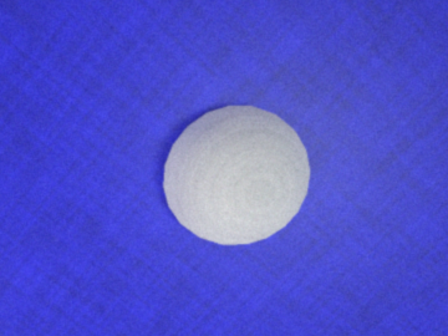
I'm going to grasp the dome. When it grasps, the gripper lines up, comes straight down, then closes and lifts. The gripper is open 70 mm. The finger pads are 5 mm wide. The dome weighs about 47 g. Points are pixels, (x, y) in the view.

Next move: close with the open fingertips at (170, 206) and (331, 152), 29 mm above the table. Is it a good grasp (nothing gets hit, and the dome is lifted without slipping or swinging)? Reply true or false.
false
